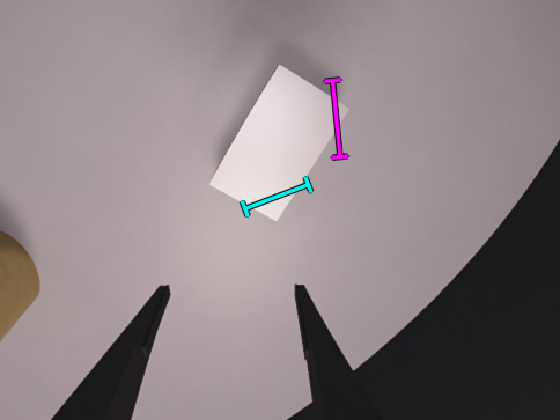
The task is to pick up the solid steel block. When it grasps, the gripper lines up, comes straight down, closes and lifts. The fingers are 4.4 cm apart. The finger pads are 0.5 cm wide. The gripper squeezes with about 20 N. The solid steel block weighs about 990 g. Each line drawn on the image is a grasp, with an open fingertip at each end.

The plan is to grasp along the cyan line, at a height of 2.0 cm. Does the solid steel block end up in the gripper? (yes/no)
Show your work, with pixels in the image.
Open fingertips: (244, 208) and (308, 184)
Way in: clear.
The fingers overlap it by 1.3 cm from their tips.
They meet a corner or a slope.
That's too steep for friction to hold.
Answer: no
